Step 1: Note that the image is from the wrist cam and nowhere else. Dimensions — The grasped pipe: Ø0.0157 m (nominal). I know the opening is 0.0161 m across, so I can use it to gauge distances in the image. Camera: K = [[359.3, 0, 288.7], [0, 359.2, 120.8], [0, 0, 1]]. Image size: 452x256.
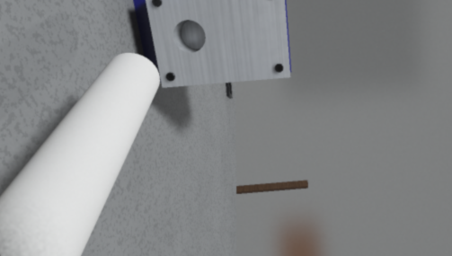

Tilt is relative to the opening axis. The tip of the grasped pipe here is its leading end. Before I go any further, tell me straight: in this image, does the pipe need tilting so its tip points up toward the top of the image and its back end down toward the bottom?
No

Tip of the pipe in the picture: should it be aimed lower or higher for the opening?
lower

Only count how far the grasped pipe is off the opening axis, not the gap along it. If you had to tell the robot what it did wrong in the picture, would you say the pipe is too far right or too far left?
I'd say it's too far left.

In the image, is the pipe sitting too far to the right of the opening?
No

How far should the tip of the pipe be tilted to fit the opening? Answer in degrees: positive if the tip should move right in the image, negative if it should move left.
+3.7°

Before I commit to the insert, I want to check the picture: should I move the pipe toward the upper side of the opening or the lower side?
Move it toward the upper side in the picture.

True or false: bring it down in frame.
False
